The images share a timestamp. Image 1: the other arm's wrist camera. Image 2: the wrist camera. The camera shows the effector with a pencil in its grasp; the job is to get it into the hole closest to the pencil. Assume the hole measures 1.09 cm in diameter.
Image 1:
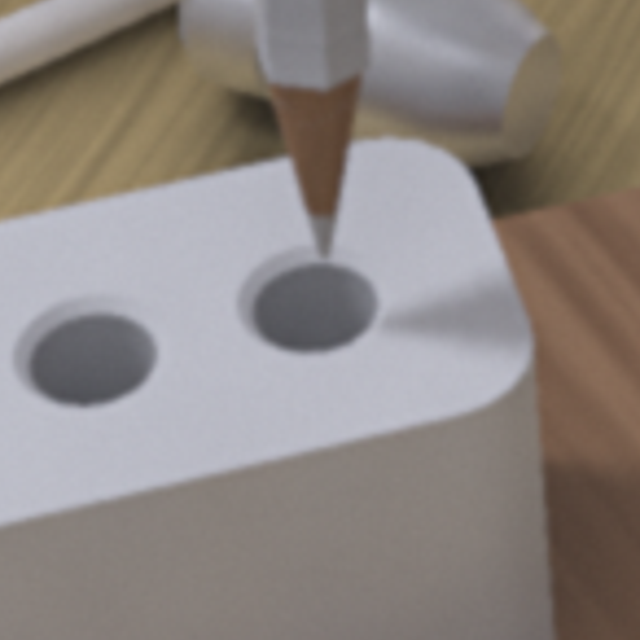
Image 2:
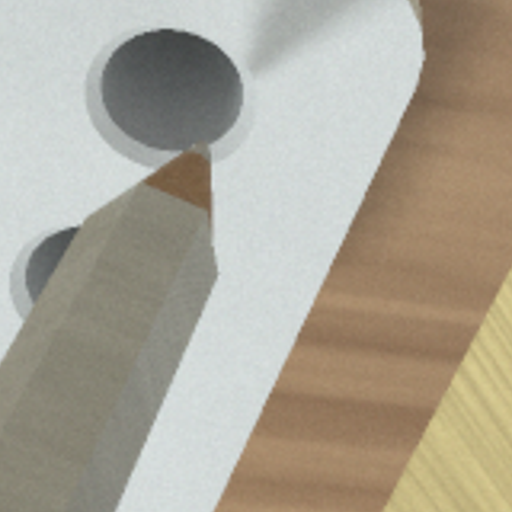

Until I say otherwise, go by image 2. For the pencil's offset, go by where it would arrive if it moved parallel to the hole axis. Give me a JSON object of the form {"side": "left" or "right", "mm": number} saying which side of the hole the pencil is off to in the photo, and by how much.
{"side": "right", "mm": 2.7}

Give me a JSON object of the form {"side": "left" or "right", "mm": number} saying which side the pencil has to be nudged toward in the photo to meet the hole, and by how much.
{"side": "left", "mm": 2.7}

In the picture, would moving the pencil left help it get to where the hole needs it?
Yes

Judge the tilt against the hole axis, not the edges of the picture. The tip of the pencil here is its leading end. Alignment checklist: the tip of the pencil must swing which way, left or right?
left

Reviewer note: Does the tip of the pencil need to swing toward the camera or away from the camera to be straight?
The tip needs to swing 7.5° toward the camera.

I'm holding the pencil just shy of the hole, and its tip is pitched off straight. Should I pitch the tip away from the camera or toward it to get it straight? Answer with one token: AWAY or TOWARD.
TOWARD
